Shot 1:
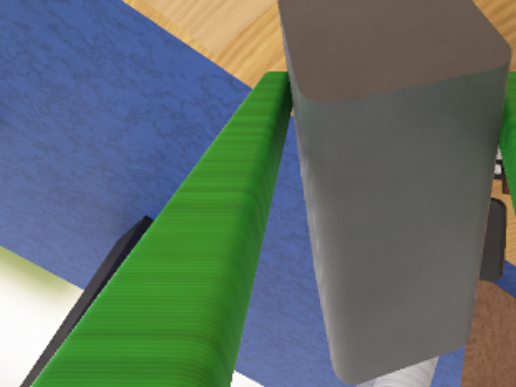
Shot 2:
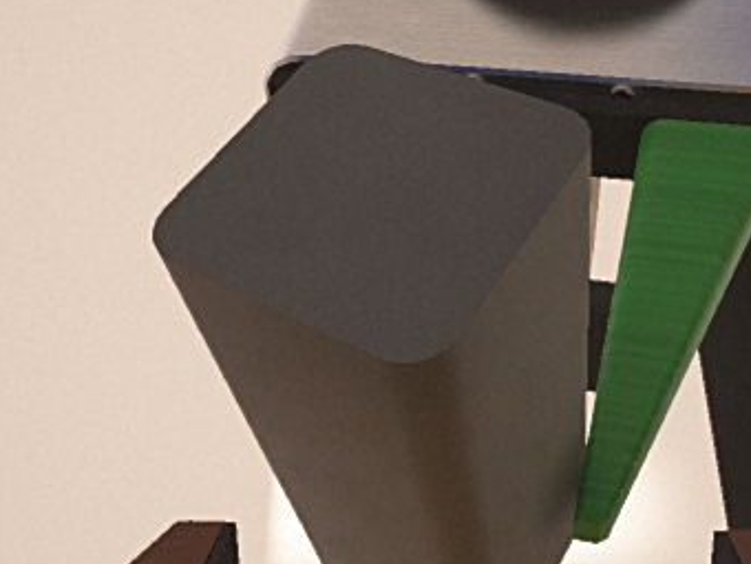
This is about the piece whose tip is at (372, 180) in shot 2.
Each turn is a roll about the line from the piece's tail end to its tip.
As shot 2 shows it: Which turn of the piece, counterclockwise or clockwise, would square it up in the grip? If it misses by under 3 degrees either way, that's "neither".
Counterclockwise
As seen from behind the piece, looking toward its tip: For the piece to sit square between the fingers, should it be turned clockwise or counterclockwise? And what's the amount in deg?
17 degrees clockwise
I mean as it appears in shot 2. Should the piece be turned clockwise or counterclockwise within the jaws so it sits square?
Counterclockwise
